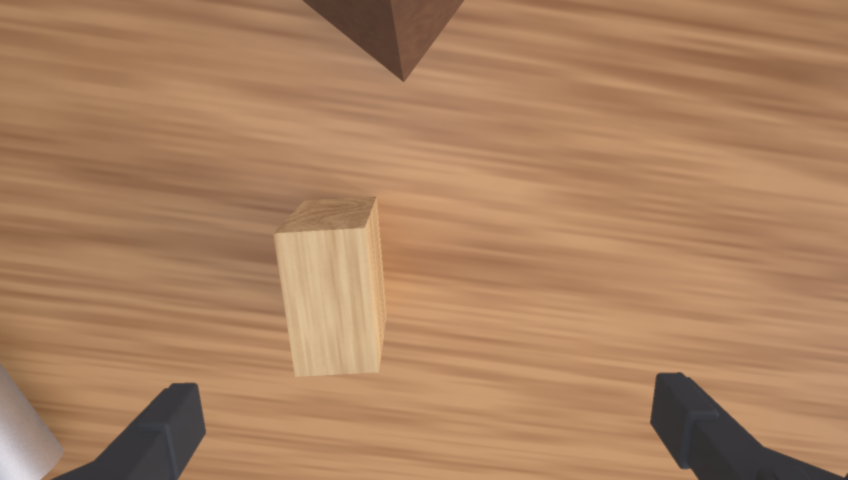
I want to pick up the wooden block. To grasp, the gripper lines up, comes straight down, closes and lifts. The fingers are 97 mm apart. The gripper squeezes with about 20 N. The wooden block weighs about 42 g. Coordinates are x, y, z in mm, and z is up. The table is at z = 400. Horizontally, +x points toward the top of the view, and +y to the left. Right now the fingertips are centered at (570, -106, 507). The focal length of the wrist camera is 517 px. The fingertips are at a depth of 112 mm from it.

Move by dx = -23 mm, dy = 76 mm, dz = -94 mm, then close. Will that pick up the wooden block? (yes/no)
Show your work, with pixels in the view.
Open fingertips: (115, 315) and (356, 310)
Their height above the table: 13 mm
Way in: a finger hits the wooden block at (360, 336).
Answer: no

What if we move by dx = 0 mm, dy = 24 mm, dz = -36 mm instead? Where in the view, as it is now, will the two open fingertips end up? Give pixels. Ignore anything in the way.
(169, 330) and (512, 322)

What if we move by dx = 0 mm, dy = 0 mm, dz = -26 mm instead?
(242, 348) and (610, 341)

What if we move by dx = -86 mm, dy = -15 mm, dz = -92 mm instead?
(346, 448) and (569, 444)

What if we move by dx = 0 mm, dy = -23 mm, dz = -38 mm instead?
(336, 327) and (675, 319)

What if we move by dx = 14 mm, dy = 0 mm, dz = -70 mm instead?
(281, 246) and (568, 240)

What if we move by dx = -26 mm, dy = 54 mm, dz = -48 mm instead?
(102, 387) and (406, 381)

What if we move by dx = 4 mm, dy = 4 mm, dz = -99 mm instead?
(291, 246) and (535, 241)
